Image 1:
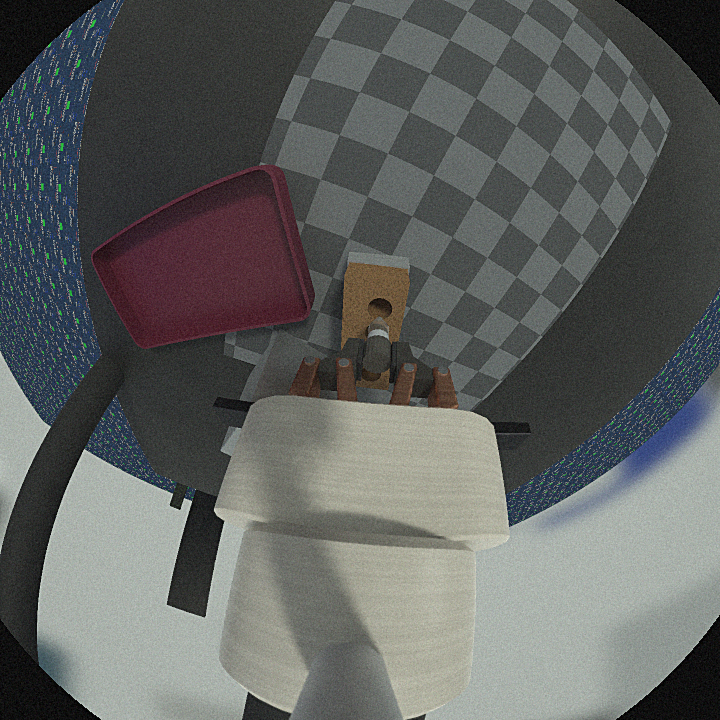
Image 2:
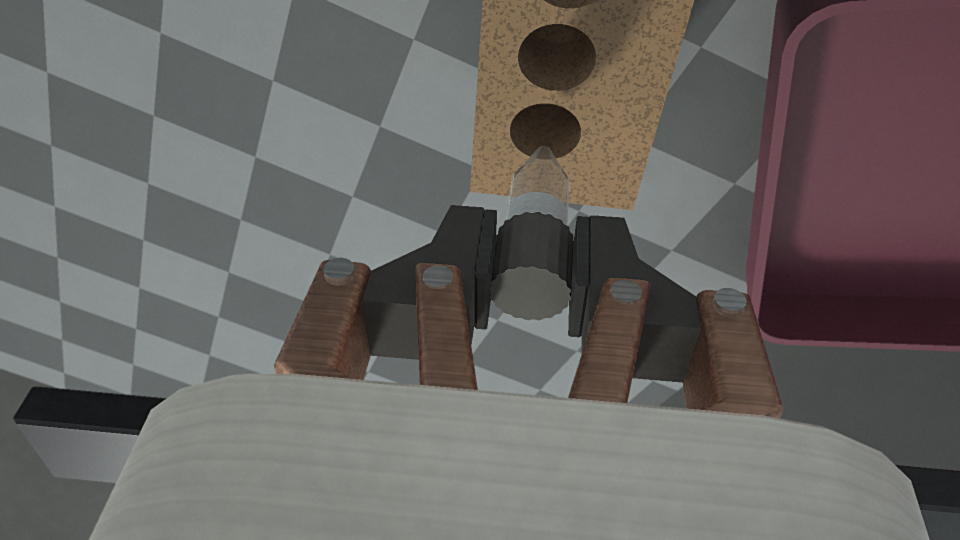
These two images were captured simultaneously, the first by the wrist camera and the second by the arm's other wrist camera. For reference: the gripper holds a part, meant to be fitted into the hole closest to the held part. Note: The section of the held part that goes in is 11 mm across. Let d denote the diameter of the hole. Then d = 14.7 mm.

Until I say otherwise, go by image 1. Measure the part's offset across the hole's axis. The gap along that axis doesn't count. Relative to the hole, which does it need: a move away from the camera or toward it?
toward

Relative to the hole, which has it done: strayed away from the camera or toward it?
away

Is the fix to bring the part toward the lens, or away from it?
Toward the lens, 1.8 mm.
